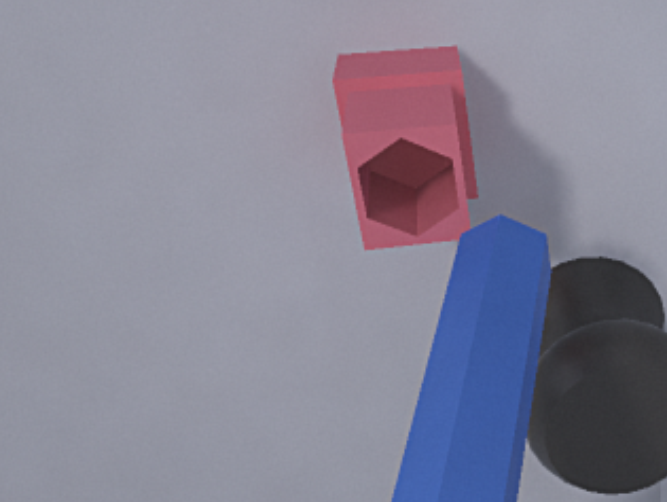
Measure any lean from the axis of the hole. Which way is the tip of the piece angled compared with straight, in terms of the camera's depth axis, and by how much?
Toward the camera, 15°
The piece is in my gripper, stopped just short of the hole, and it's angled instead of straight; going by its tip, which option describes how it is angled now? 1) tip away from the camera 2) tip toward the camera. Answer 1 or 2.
2
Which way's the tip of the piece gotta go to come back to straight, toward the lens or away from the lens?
Away
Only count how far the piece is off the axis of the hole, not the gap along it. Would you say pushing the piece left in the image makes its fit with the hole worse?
No
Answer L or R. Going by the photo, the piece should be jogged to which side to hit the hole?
L
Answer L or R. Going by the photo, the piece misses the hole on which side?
R
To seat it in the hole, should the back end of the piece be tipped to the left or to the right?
right
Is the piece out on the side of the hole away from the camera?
Yes
